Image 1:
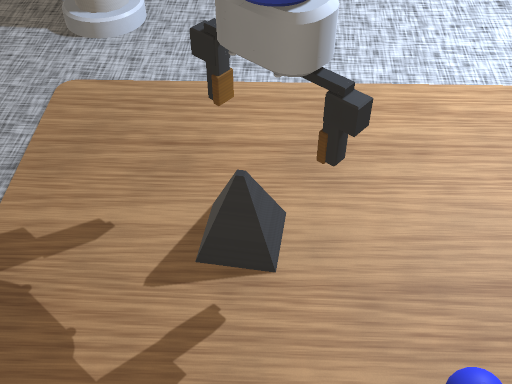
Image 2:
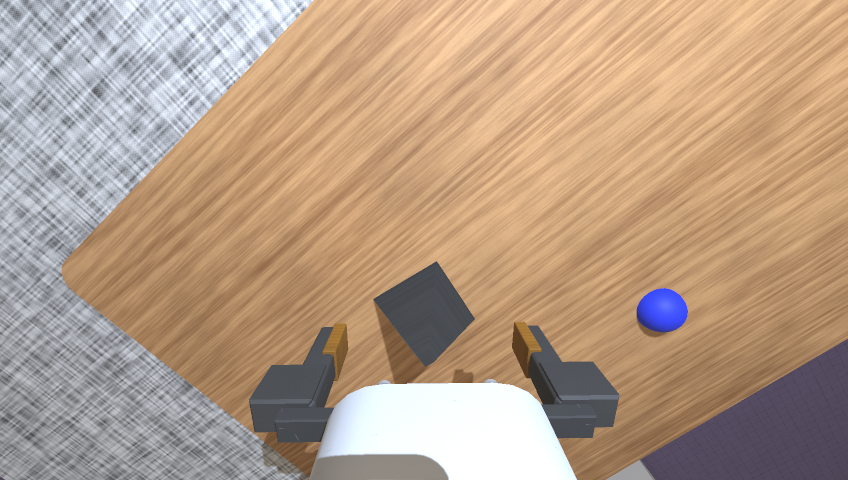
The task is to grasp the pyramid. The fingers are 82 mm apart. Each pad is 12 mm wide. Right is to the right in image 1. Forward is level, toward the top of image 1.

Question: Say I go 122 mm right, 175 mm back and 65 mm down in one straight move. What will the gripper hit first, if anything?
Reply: Nothing
